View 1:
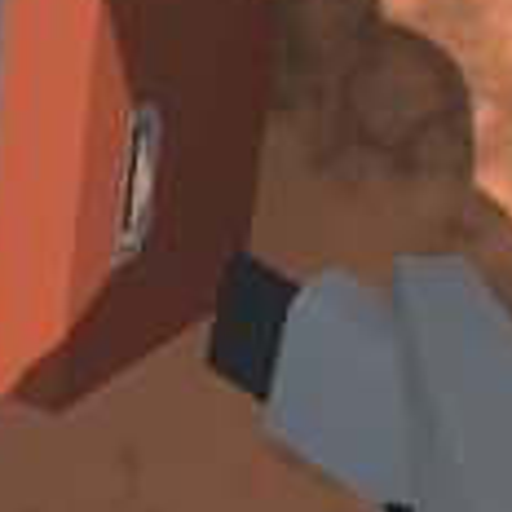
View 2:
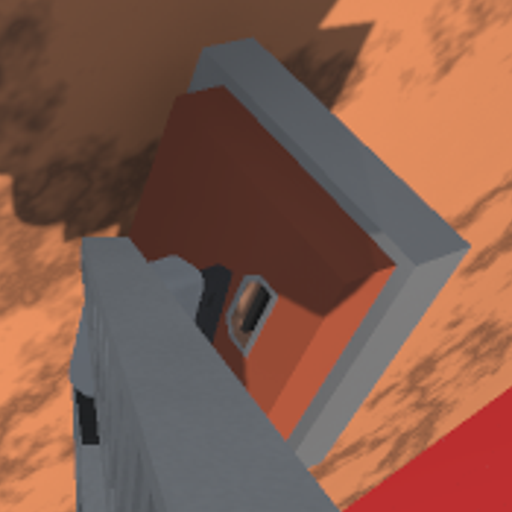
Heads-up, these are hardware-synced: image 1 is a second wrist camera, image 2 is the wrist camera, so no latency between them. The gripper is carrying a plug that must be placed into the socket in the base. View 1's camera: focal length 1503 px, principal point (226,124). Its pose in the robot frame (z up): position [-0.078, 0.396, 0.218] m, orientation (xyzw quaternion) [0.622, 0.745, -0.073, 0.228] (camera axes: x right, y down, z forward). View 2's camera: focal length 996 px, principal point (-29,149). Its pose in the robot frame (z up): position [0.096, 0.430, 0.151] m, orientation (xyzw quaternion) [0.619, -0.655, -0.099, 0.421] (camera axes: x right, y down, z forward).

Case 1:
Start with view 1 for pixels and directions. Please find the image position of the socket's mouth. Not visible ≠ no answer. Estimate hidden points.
(138,183)
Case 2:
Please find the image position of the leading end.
(226,303)
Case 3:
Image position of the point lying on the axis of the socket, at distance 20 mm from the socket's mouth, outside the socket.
(314,229)
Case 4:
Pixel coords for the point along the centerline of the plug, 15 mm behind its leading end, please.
(345,379)
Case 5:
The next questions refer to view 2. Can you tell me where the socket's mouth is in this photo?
(248,311)
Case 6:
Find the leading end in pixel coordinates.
(211,303)
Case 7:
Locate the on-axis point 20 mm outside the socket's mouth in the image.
(151,346)
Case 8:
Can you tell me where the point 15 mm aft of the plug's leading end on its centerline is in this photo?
(148,327)
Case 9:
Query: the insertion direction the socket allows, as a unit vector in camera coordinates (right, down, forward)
[0.89, -0.21, 0.39]
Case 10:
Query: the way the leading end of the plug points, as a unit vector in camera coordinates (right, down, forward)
[0.78, -0.14, 0.61]
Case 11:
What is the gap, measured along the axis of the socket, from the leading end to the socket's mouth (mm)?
12.3
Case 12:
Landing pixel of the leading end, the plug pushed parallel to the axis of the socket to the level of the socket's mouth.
(272,282)
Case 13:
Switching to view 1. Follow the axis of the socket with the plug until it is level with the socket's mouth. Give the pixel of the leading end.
(121,273)
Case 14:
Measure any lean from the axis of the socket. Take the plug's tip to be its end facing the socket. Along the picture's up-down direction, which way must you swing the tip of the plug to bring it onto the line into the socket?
Downward
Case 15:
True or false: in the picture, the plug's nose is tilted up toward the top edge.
True
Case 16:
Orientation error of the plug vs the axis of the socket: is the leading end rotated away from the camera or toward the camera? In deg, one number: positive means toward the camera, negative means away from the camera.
-3.3
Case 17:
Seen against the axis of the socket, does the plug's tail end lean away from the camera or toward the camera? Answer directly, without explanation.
Toward
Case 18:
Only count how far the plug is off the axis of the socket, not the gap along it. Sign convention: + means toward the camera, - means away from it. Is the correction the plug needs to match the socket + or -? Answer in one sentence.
The correction is +.
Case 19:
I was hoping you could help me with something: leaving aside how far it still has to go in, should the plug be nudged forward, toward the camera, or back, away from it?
forward
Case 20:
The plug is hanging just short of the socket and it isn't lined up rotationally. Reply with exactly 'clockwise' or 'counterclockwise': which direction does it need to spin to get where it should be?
clockwise
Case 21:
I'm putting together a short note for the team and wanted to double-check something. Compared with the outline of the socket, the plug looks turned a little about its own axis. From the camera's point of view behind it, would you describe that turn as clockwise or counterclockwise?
Counterclockwise
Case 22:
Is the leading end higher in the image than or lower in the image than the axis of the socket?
Lower
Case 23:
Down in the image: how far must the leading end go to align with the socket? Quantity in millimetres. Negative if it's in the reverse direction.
-9.5
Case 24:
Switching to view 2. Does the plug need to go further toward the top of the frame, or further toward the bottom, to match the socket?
Further toward the bottom
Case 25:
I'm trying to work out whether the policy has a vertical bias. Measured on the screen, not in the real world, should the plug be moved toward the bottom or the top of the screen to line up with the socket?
Bottom
